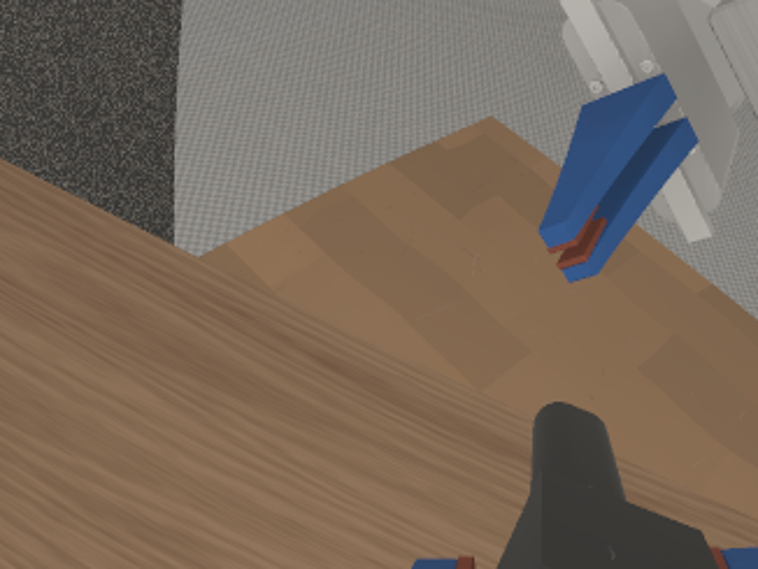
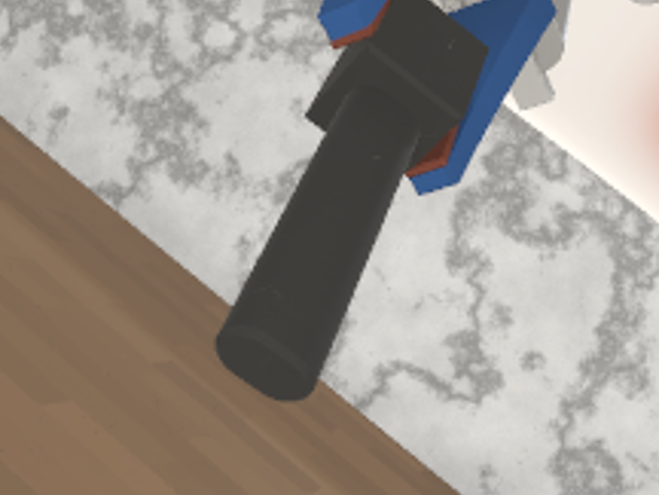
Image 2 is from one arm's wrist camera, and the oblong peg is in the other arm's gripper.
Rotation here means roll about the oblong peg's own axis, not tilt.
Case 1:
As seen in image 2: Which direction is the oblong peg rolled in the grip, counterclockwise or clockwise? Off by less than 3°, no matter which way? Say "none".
Counterclockwise
